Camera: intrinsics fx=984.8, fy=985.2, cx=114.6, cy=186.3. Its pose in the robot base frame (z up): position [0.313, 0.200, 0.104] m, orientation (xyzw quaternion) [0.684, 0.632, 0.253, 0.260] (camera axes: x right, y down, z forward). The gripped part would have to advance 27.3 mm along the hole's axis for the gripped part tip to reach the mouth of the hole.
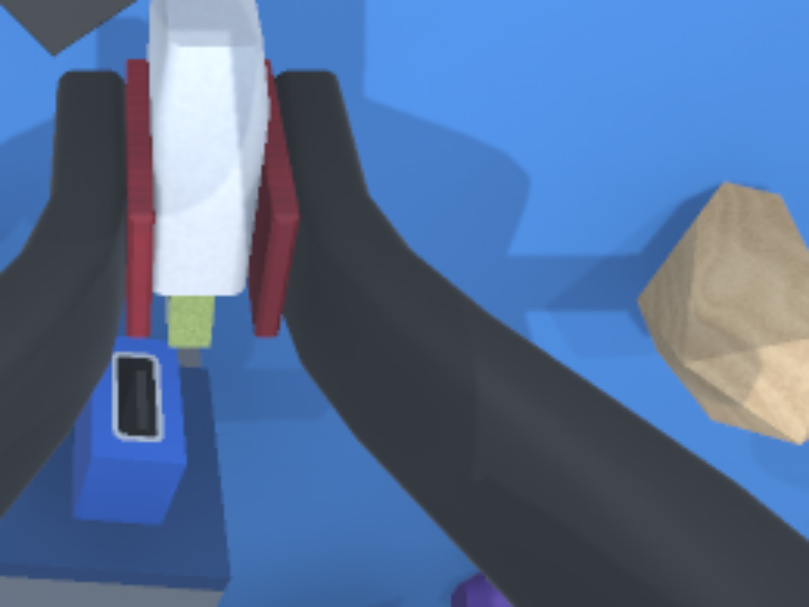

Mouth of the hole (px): (136, 395)
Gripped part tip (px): (186, 304)
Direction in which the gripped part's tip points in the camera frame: [0.00, 0.73, 0.69]
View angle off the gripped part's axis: 40 degrees
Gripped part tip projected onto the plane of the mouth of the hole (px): (138, 441)
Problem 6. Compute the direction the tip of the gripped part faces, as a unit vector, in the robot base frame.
[1.00, -0.07, -0.02]
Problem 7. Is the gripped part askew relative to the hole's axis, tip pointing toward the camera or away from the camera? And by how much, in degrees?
Away, 4 degrees
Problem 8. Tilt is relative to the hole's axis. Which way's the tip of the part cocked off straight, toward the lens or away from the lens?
Away
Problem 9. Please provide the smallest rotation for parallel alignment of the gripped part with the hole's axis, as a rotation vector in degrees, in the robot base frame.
[0, -1, -10]
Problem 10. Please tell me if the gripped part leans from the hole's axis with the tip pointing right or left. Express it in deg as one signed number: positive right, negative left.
10
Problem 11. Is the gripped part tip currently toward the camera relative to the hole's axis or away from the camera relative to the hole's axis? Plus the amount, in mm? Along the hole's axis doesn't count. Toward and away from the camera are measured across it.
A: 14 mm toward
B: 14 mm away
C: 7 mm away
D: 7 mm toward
D
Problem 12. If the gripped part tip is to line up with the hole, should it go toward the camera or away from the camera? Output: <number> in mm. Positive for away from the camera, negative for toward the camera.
7
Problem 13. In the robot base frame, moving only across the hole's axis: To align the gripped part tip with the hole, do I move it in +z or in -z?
-z
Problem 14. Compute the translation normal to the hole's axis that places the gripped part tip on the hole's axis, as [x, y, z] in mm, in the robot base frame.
[0.0, 0.1, -7.2]
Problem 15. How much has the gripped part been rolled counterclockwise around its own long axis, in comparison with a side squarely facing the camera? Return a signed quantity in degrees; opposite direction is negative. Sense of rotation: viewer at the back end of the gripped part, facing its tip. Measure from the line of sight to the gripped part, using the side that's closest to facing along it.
6
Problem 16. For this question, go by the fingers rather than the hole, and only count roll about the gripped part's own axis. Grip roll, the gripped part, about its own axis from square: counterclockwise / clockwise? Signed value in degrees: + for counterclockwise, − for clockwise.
0
